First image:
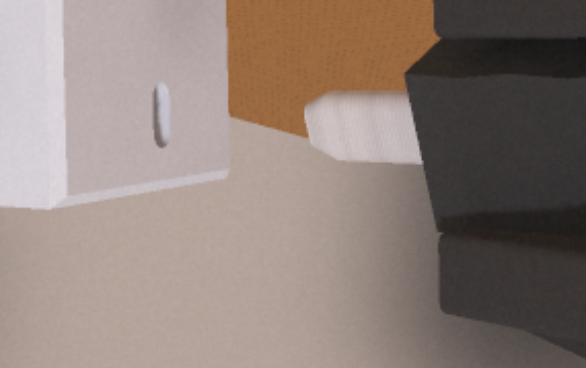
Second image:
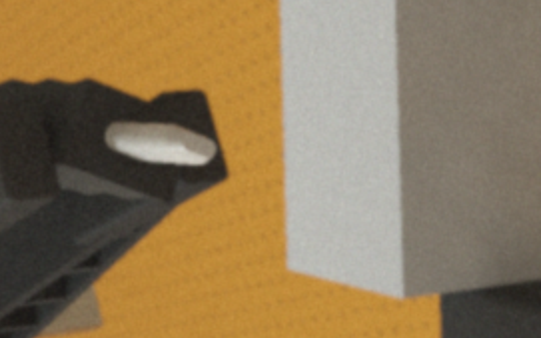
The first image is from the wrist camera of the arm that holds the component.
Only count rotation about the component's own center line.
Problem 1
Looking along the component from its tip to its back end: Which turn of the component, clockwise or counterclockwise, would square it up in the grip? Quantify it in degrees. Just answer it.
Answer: Counterclockwise, 22 degrees
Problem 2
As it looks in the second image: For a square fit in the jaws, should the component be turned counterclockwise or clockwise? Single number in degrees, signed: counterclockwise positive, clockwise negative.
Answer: 22
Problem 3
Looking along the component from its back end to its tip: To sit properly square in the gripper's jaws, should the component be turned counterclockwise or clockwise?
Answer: Clockwise
